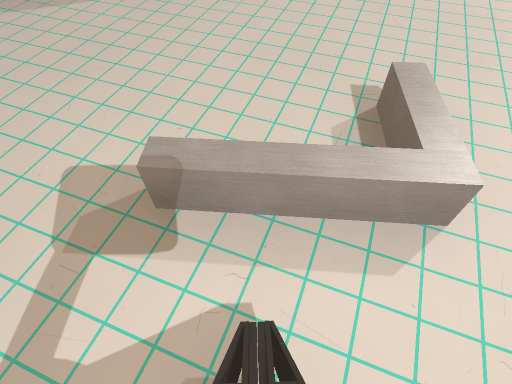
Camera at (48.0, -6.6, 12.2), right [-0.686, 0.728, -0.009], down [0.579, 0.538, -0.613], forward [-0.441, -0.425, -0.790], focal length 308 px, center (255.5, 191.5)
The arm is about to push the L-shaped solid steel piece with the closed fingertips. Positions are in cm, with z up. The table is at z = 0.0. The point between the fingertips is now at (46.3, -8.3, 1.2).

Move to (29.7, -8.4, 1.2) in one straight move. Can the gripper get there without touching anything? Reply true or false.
false

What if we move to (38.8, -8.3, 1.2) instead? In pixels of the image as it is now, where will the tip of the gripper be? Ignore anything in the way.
(374, 203)

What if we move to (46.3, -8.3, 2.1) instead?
(257, 330)
